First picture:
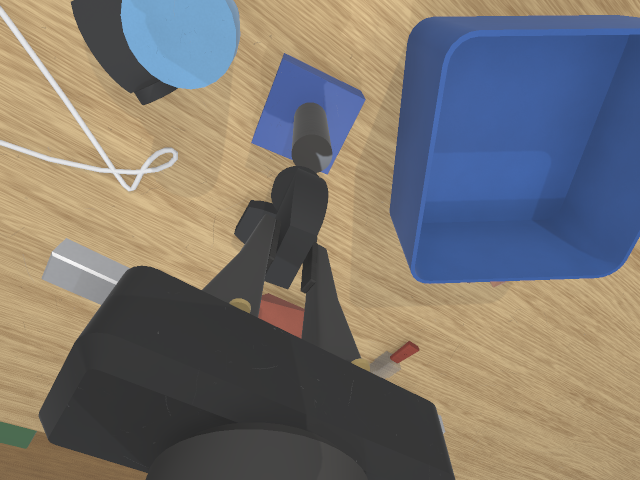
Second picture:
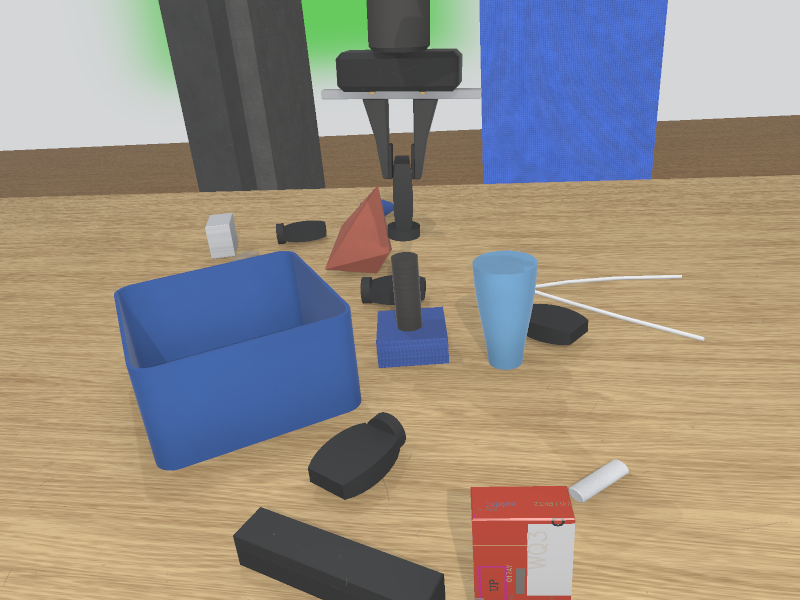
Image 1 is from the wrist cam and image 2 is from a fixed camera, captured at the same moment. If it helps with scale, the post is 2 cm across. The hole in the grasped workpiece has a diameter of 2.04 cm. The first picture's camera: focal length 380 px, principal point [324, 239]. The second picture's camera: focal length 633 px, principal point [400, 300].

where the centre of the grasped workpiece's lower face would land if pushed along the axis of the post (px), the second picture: [404, 249]
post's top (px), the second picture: [404, 256]
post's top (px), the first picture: [312, 154]
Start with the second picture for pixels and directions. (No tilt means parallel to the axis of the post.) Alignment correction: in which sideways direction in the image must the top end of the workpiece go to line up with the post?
Left
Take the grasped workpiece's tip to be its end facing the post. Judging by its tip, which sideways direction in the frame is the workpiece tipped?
Left
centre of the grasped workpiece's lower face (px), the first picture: [298, 189]
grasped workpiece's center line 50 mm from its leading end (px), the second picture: [402, 170]
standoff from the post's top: 11 mm
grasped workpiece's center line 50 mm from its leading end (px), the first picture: [290, 247]
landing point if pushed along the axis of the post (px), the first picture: [298, 179]
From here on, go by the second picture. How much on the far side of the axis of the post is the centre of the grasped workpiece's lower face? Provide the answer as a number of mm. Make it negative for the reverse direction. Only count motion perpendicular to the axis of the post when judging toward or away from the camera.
15
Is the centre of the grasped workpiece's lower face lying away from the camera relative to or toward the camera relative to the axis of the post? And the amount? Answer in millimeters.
away, 15 mm
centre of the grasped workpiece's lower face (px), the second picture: [403, 235]
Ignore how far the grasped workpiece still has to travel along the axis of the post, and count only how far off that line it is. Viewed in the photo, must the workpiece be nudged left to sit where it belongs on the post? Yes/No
Yes
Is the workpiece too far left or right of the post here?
right
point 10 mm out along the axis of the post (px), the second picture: [403, 244]
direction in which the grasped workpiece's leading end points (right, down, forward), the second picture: [0.03, 0.90, 0.43]
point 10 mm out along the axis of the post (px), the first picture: [312, 162]
